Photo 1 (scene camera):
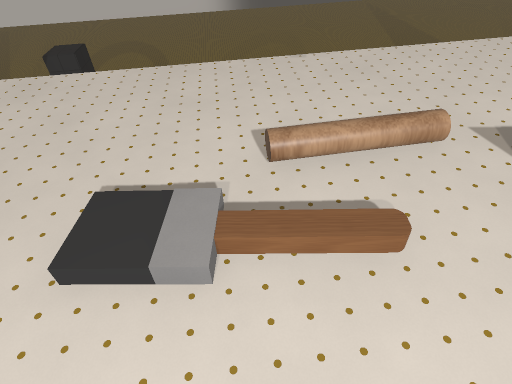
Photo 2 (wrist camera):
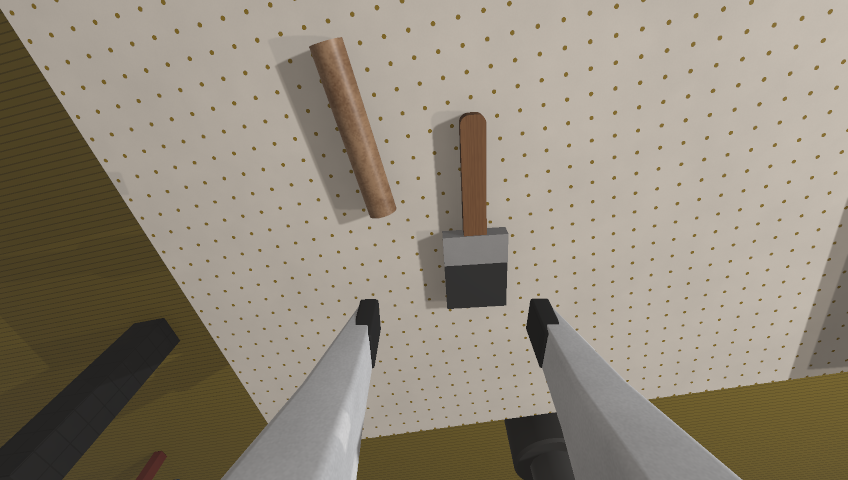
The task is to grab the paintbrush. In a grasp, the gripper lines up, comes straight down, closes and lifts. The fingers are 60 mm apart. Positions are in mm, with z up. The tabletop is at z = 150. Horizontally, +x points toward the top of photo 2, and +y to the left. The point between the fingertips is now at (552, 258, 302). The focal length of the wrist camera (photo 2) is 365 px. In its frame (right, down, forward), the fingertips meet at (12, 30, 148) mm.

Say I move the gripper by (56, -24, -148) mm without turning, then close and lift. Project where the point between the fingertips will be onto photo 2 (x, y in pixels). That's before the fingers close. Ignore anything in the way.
(476, 114)

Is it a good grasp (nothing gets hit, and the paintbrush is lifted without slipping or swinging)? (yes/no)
yes

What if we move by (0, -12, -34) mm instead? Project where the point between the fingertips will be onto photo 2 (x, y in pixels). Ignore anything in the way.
(474, 270)

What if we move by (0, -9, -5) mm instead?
(473, 306)

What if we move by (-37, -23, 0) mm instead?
(501, 379)

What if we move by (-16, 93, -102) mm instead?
(305, 235)
